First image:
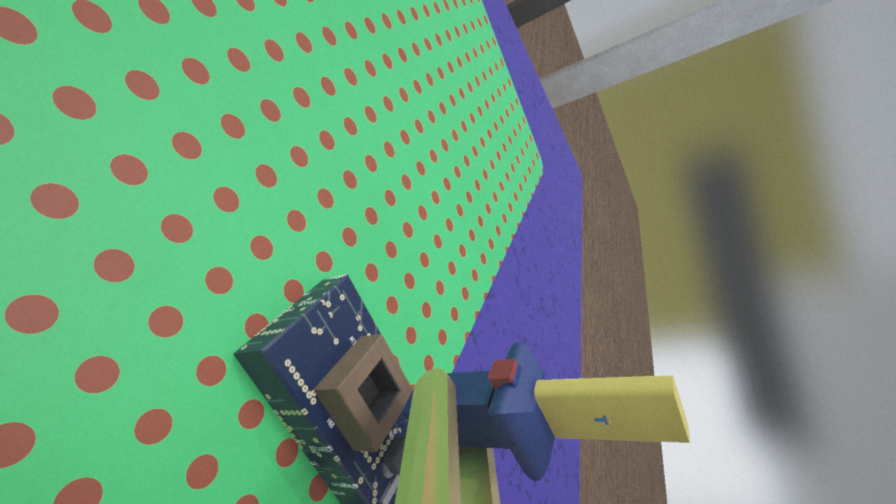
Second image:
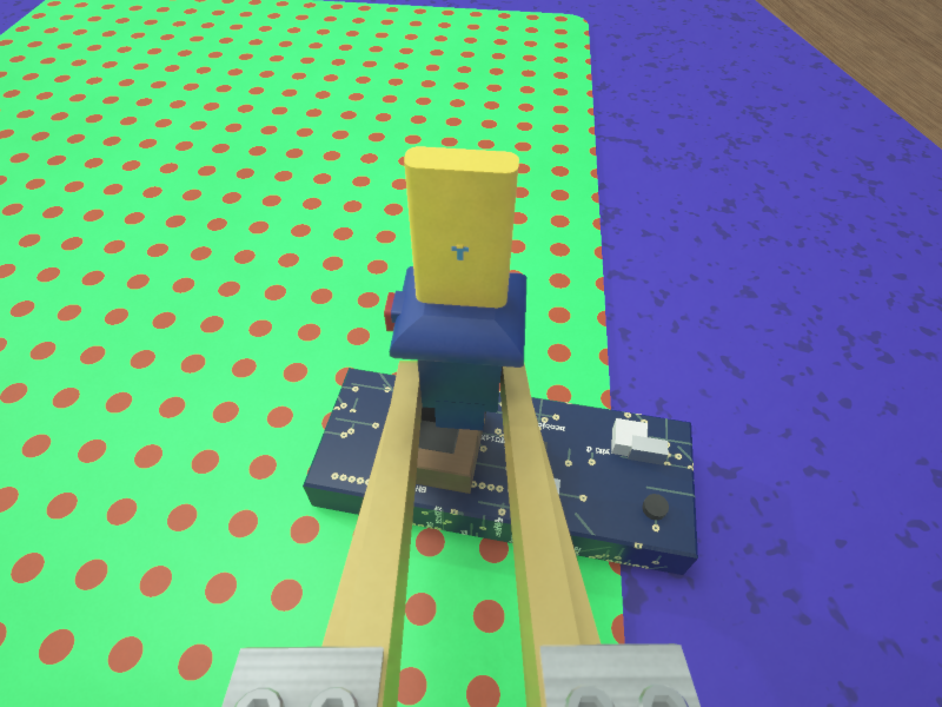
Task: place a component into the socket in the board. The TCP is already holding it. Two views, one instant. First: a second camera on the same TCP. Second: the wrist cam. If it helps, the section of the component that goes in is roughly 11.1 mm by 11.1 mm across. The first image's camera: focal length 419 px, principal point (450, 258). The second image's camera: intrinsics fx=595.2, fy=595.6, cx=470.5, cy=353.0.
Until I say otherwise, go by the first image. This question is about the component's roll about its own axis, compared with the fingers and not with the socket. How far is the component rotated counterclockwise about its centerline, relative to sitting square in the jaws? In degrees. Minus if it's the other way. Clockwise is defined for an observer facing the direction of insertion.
-5
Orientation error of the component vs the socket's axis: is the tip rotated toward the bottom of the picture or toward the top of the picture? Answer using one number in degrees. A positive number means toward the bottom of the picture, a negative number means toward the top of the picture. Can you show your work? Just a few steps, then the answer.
Tip at (417, 409)
50 mm back along its center line: (589, 409)
If it were straight, that would be at (589, 409)
The difference has a component of 0.0 px toward the bottom of the picture
At about 4.62 px/mm, that's 0.0 / 4.62 = 0.0 mm
Its back end leans asin(0.0 / 50) = 0° that way
Final answer: 0
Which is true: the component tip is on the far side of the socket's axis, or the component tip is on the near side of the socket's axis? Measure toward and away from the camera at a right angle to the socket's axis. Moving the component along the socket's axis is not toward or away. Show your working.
The first image: tip at (417, 409), socket at (380, 390)
The second image: tip at (461, 410), socket at (433, 426)
Let g be the gap along the axis, d the offset away from the first image's camera, and s the offset downward in the first image
s ≈ 5.5 mm
In the first image it looks 10.9 mm out along the axis: 0.74 g + 0.67 d - 0.02 s = 10.9
In the second image it looks 7.2 mm across the axis (right is positive): 0.87 d + 0.49 s = 7.2
Solving: g = 10.2 mm, d = 5.2 mm
Final answer: far side
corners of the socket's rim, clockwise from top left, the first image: (381, 359), (399, 390), (378, 422), (358, 389)
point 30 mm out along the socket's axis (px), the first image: (465, 387)
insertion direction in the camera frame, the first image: [-0.84, 0.19, 0.52]
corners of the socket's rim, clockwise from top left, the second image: (414, 402), (462, 409), (452, 452), (402, 443)
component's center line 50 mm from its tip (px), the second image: (461, 254)
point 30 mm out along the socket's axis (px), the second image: (427, 354)
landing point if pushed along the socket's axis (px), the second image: (461, 431)
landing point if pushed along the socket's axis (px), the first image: (391, 409)
